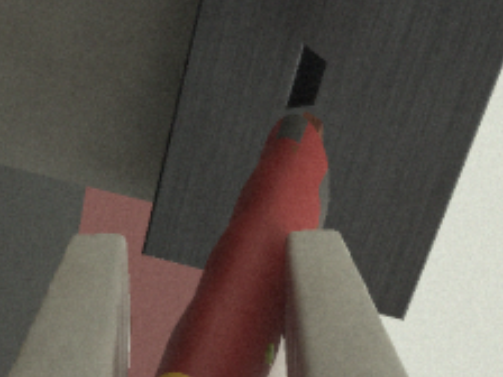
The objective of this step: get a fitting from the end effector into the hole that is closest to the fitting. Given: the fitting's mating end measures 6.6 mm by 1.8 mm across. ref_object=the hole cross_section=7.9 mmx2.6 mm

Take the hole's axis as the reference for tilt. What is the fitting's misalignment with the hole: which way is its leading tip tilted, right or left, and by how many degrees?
Right, 10 degrees
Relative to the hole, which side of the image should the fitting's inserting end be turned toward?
Left
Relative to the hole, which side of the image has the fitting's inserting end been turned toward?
Right
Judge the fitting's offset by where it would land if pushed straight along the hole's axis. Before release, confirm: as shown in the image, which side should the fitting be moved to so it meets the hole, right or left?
Left
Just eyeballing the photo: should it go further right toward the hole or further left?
It should go further left.
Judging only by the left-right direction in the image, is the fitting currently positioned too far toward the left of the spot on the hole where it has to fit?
No
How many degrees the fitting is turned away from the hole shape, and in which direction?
12° counterclockwise
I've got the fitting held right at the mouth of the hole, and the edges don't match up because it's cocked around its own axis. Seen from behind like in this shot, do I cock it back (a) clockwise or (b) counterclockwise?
a
